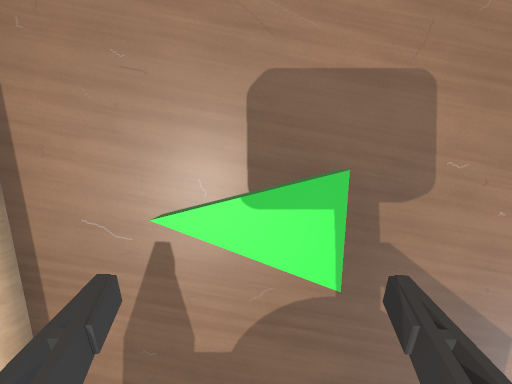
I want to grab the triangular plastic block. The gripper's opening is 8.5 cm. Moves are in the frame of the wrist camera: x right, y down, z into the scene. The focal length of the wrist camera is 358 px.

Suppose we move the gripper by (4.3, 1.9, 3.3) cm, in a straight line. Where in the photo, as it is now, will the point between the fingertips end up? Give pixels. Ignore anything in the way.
(357, 312)

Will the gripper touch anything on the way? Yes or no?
No
